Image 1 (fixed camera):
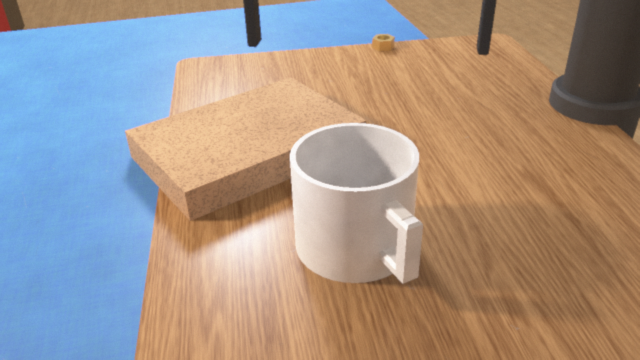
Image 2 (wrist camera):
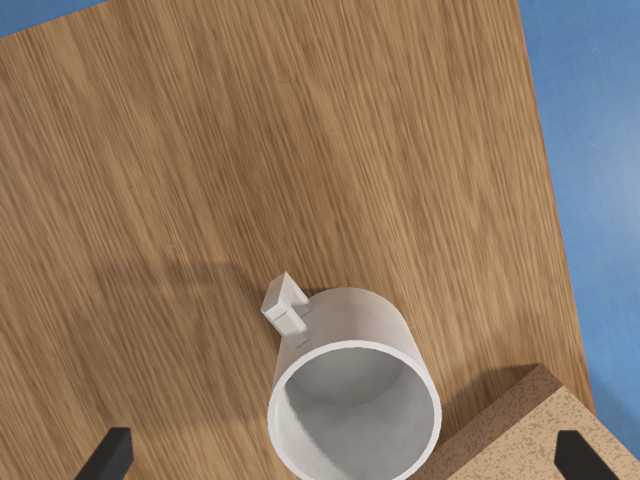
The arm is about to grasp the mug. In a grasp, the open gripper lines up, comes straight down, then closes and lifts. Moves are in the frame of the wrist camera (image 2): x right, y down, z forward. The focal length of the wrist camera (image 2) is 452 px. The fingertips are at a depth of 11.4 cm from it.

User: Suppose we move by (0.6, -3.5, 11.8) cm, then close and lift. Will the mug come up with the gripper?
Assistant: No.

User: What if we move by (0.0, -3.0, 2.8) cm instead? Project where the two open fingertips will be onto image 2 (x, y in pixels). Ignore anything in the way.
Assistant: (170, 308) and (507, 310)

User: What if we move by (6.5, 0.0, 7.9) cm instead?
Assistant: (362, 359) and (609, 360)

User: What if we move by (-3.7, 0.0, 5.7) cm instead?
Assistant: (98, 375) and (378, 376)

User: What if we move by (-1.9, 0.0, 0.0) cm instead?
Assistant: (60, 442) and (479, 445)

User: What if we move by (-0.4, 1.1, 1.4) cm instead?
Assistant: (140, 458) and (514, 461)
